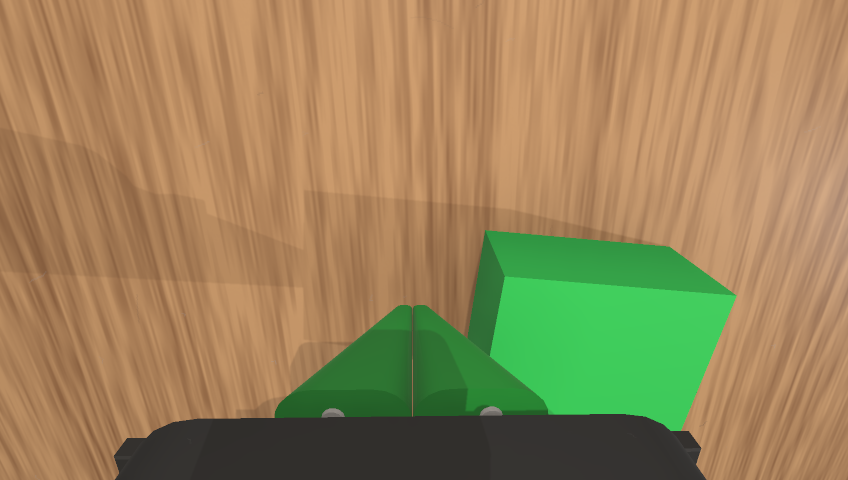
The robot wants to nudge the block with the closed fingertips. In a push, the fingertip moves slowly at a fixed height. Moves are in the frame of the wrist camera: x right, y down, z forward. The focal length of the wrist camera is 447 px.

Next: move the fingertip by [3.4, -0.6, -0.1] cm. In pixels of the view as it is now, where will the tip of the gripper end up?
[507, 303]

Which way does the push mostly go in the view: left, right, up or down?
right

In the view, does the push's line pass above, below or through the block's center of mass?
Above it

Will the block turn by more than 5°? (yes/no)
yes
